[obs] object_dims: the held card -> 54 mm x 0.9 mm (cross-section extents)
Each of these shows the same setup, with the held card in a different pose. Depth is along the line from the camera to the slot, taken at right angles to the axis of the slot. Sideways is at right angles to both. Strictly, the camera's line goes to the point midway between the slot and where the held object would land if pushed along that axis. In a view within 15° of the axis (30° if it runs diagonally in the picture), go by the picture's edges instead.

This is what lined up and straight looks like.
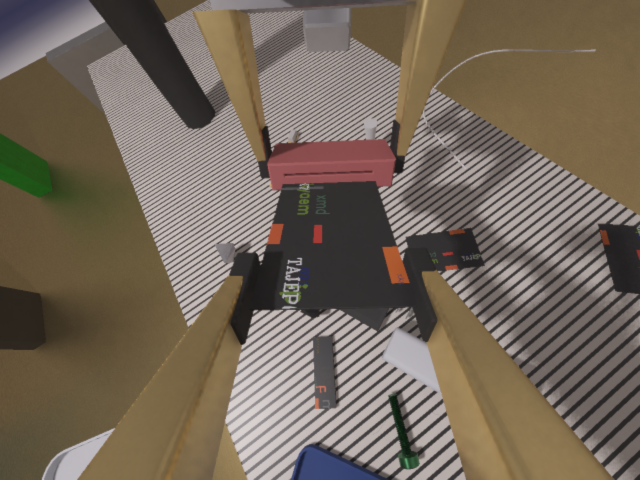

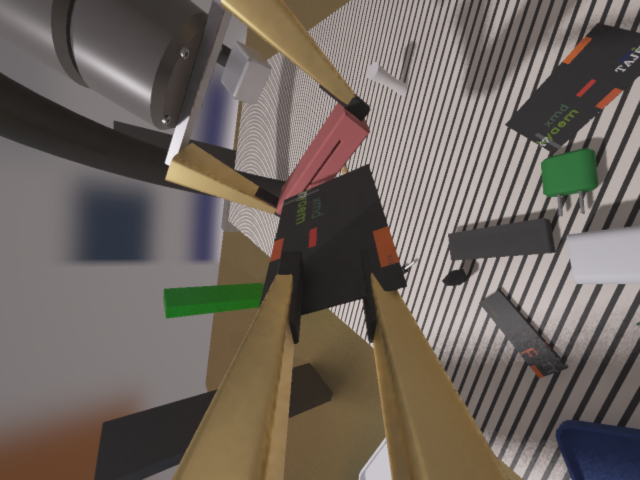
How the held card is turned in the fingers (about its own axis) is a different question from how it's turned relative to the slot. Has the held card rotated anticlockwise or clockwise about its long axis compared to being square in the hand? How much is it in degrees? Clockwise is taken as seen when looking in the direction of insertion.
anticlockwise, 23 degrees

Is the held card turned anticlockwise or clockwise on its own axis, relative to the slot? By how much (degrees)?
clockwise, 30 degrees

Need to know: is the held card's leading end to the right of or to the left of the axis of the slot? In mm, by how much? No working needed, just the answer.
right, 6.2 mm

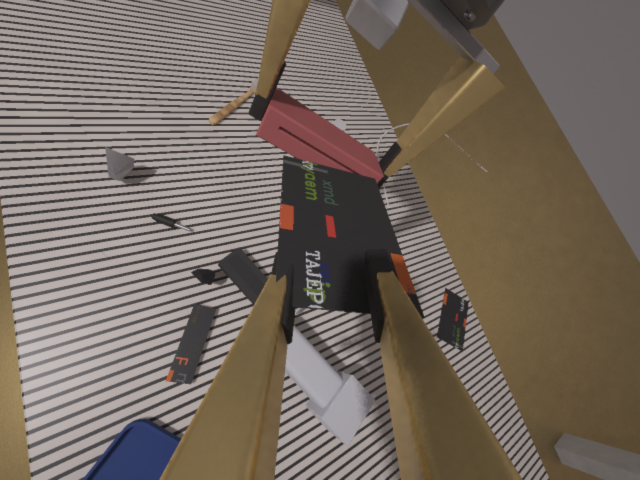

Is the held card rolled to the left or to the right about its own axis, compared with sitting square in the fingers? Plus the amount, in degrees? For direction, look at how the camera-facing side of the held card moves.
right, 21 degrees

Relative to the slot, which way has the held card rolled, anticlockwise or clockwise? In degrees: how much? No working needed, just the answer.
anticlockwise, 14 degrees

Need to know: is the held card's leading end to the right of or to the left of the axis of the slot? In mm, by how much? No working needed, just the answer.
right, 4.2 mm

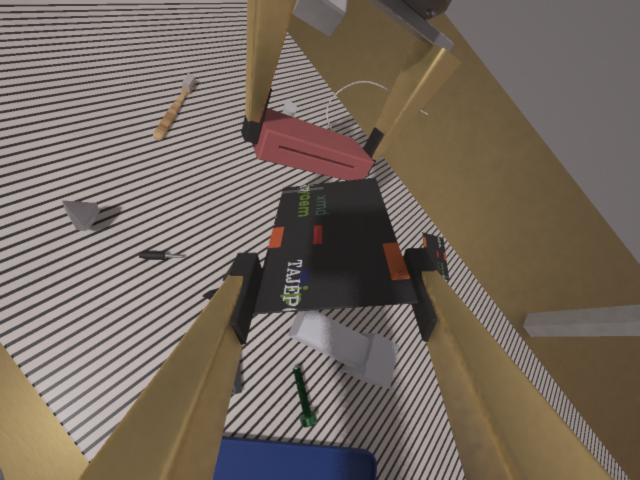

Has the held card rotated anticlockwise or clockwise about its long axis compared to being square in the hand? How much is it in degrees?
anticlockwise, 5 degrees

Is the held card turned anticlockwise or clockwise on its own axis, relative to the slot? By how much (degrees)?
anticlockwise, 32 degrees

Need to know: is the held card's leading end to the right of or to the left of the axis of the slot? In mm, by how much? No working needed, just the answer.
left, 3.6 mm

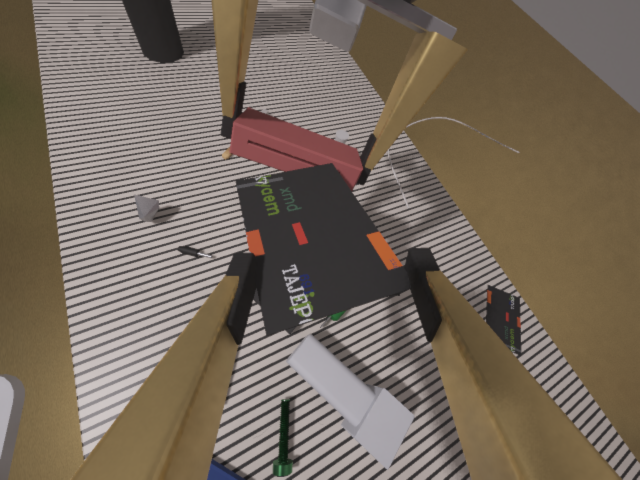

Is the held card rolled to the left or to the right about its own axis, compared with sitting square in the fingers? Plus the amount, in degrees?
right, 3 degrees

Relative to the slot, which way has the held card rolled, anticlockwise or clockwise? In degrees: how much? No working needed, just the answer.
anticlockwise, 22 degrees

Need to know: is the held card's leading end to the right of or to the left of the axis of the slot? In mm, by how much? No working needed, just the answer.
left, 3.4 mm

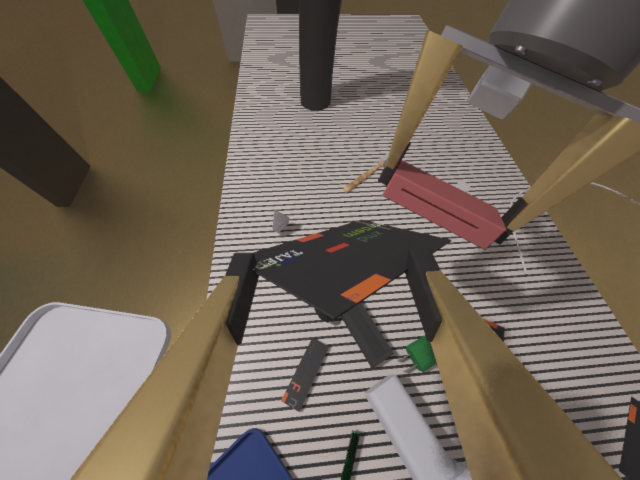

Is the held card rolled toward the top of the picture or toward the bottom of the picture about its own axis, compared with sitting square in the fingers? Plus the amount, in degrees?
down, 3 degrees

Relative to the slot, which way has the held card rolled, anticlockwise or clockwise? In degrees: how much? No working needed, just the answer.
anticlockwise, 28 degrees

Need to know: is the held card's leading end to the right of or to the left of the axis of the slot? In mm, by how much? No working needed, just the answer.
left, 19.9 mm

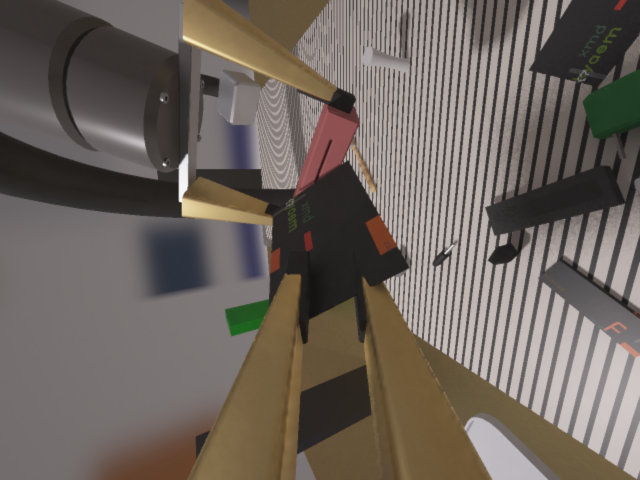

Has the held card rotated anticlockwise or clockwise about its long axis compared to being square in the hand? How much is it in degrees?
anticlockwise, 31 degrees

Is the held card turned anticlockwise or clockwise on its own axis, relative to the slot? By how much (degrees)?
clockwise, 36 degrees

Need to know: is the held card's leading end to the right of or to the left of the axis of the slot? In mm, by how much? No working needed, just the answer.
left, 3.4 mm

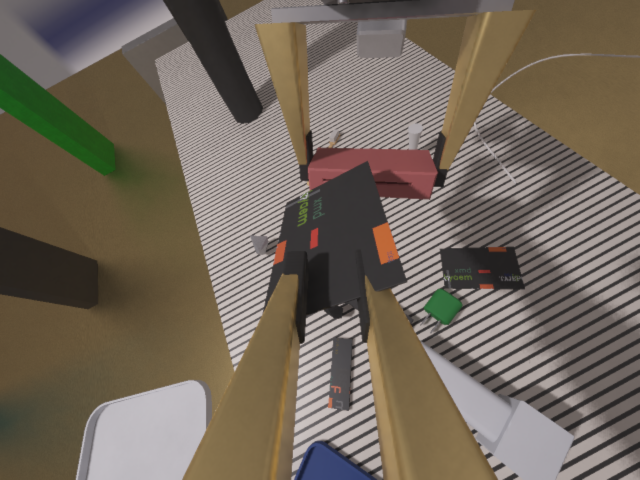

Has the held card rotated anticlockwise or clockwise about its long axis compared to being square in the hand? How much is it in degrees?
anticlockwise, 27 degrees

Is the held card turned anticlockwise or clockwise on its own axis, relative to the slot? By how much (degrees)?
anticlockwise, 28 degrees

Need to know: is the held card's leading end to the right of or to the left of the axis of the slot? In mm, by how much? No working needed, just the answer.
left, 24.3 mm
